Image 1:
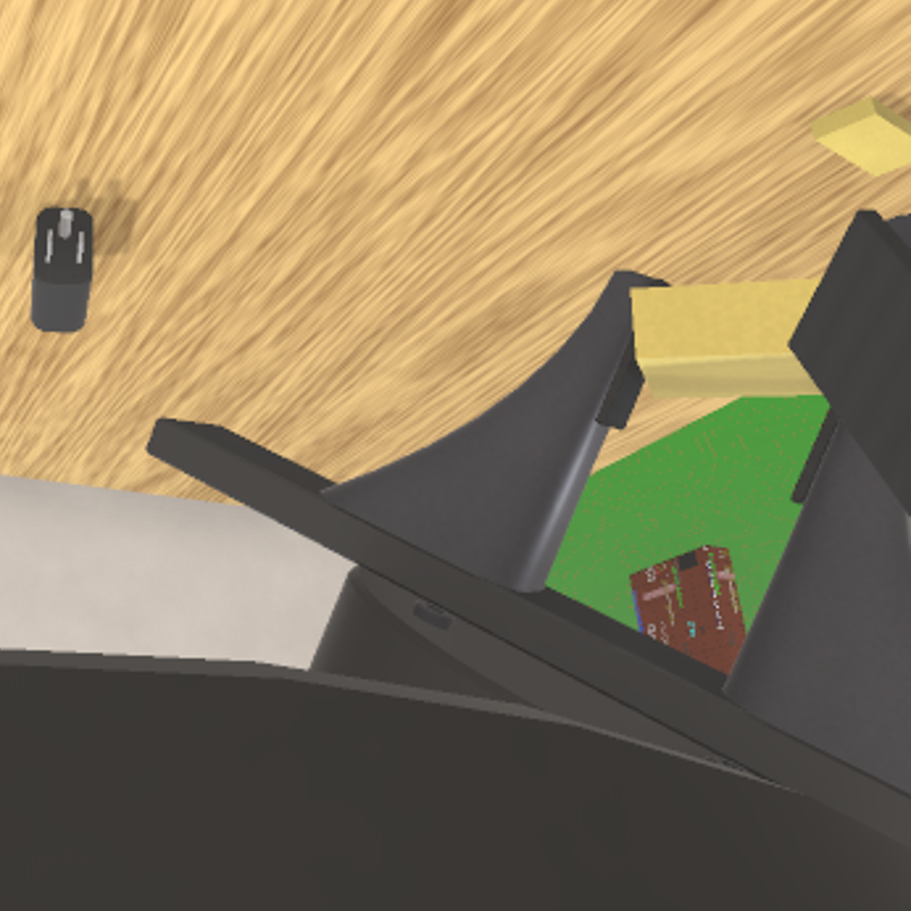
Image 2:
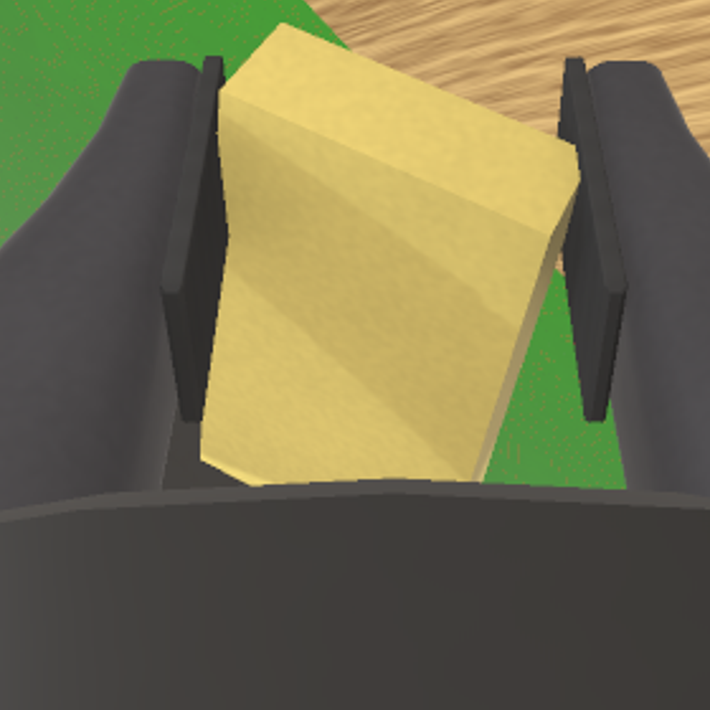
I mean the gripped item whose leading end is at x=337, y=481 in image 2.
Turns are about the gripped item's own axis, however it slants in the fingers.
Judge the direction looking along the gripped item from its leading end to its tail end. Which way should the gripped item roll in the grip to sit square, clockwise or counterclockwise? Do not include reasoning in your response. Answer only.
Clockwise
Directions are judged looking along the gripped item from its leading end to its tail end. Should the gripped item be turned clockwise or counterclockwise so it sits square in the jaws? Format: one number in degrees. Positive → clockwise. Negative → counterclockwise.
25.5
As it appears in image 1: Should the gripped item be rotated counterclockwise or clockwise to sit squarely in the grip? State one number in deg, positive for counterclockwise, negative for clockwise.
-25.5
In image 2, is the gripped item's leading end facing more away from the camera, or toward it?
Away
